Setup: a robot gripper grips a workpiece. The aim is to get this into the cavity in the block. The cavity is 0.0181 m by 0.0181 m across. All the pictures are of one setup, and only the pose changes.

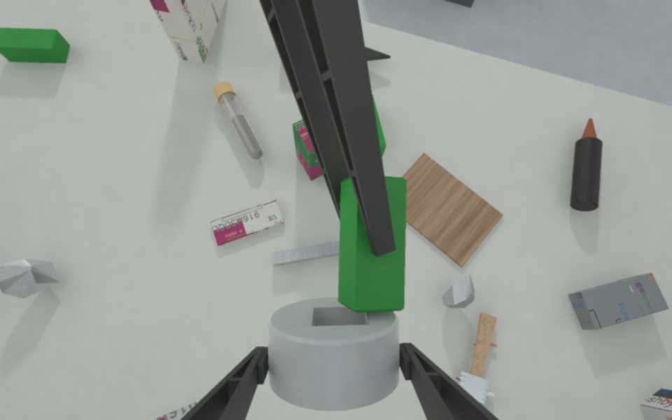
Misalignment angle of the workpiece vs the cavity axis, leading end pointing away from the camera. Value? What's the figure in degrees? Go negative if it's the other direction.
-8
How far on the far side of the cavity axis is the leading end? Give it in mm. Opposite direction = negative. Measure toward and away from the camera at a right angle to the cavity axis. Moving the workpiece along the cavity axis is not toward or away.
+3.3
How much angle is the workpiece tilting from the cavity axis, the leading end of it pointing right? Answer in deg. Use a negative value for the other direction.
-2
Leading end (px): (369, 307)

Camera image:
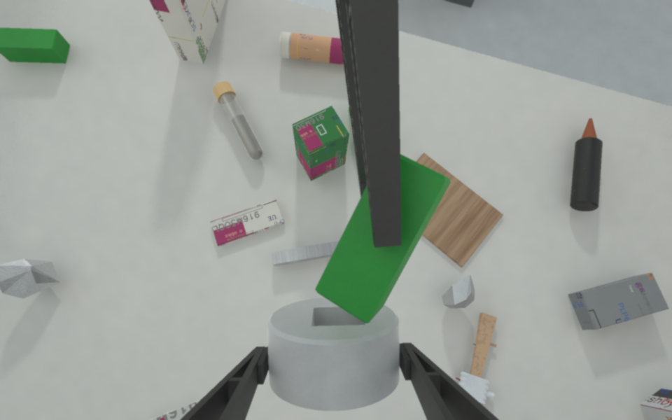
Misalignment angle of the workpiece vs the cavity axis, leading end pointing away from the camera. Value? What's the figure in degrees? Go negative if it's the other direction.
+7
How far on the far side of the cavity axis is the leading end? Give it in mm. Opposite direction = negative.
-16.7
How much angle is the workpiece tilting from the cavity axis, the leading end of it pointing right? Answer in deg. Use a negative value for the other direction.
-27
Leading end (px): (349, 301)

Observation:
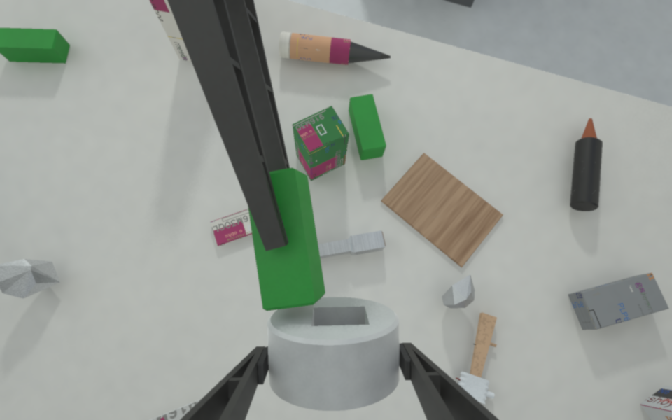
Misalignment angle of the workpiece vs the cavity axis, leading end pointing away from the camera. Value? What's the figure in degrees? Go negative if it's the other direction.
-9
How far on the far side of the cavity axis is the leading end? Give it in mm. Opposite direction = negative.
+1.9
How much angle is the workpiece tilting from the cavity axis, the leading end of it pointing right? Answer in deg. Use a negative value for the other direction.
+7
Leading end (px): (296, 303)

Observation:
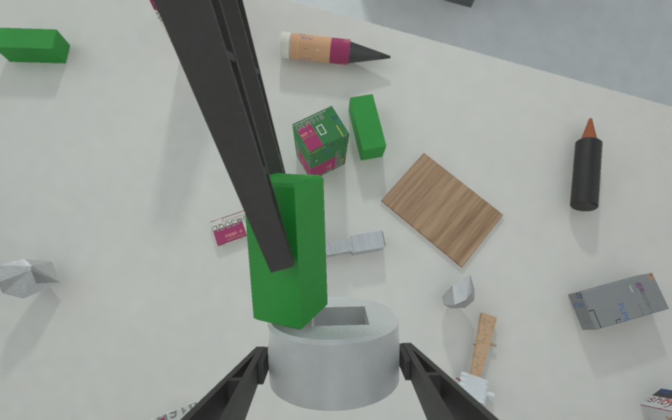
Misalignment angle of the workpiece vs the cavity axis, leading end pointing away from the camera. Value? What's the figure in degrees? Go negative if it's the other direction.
+9
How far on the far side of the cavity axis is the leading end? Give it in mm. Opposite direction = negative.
-4.0
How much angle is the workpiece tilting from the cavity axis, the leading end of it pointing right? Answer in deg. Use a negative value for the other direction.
+1
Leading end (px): (291, 313)

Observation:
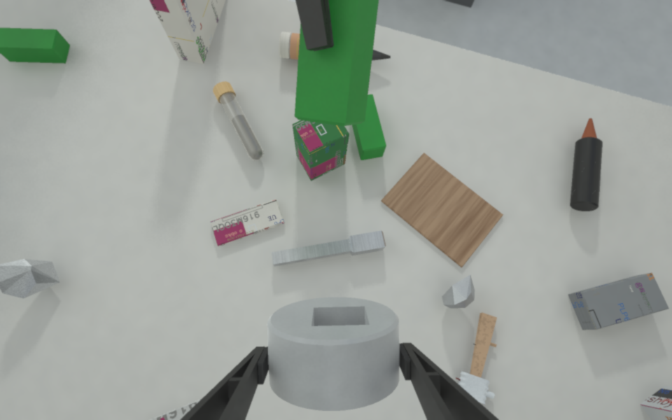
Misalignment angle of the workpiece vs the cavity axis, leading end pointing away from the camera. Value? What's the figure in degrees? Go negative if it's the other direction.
+13
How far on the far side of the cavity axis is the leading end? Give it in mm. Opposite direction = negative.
+0.9
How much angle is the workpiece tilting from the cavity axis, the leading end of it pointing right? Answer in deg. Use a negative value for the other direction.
-7
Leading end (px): (330, 121)

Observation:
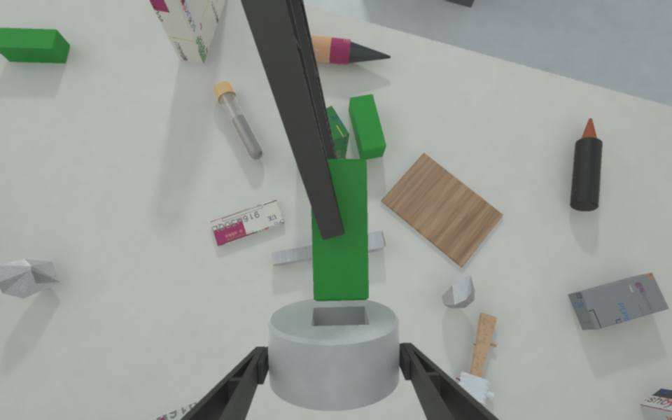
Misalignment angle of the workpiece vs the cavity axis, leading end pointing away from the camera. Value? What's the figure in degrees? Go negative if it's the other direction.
0
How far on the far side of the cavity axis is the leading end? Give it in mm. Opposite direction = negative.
0.0
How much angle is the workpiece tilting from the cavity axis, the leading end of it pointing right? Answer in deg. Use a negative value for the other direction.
0
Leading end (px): (340, 293)

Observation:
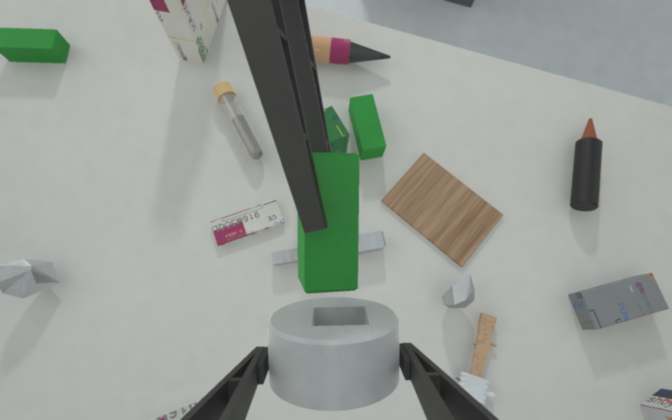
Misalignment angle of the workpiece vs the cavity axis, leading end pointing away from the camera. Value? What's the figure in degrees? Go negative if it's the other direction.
+2
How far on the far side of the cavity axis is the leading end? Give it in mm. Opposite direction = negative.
+2.3
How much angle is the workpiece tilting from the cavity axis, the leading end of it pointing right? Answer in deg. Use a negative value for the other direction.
-1
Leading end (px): (326, 285)

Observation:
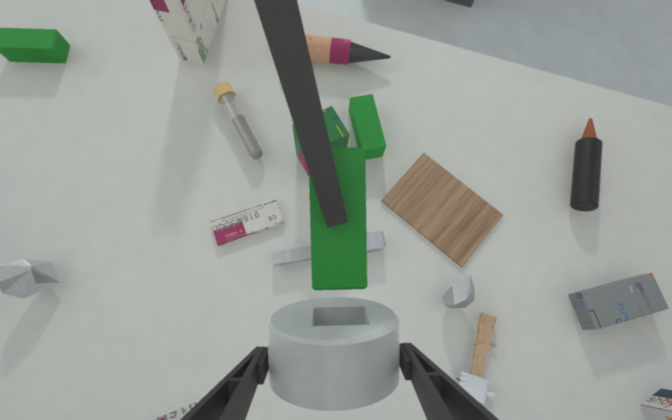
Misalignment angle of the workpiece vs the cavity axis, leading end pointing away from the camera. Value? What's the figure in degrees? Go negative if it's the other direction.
0
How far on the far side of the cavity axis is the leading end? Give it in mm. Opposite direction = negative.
0.0
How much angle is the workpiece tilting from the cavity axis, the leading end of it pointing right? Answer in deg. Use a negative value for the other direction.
0
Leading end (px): (339, 283)
